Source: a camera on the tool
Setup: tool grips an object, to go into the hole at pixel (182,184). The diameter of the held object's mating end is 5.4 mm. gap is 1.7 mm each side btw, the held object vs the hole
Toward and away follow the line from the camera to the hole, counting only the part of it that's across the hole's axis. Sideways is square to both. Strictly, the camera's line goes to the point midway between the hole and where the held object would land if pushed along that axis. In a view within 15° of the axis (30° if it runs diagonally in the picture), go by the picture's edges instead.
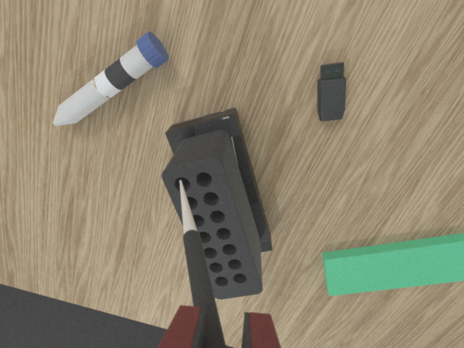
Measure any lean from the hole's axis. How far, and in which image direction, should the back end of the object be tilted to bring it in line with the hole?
16.9° to the left

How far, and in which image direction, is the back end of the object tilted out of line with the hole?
16.9° to the right

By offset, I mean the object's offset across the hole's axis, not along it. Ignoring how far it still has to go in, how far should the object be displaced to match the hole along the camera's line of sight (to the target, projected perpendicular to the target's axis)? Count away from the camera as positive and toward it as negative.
+4.1 mm

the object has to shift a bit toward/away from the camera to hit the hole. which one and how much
away, 4.1 mm

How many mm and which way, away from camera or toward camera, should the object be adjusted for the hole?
4.1 mm away from the camera.
